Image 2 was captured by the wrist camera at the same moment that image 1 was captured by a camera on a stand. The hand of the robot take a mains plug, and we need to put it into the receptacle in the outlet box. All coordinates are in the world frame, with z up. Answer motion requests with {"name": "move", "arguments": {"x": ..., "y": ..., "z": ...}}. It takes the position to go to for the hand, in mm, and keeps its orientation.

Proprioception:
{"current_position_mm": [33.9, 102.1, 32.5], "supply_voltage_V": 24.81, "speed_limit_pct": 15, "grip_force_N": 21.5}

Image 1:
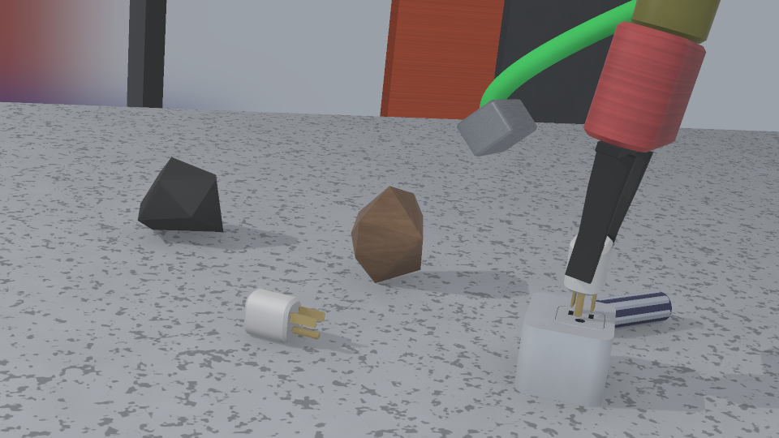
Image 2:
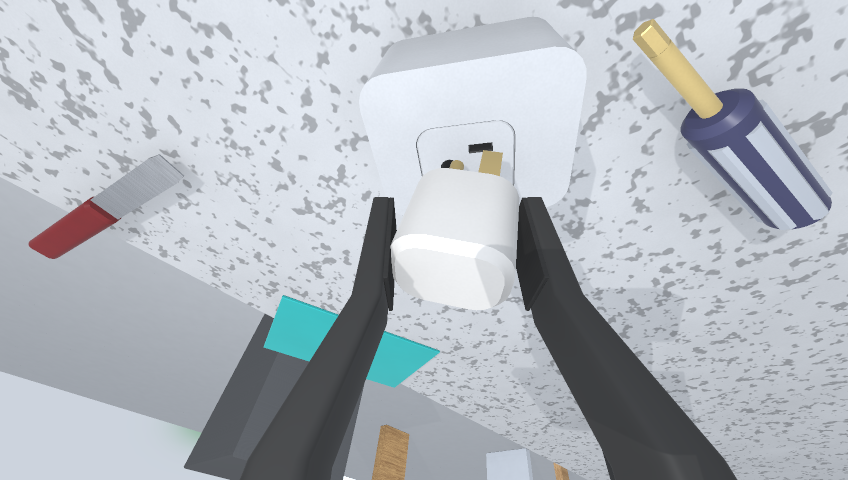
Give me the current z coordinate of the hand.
32.5

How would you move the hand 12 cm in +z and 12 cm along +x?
{"name": "move", "arguments": {"x": 153.9, "y": 102.1, "z": 152.5}}
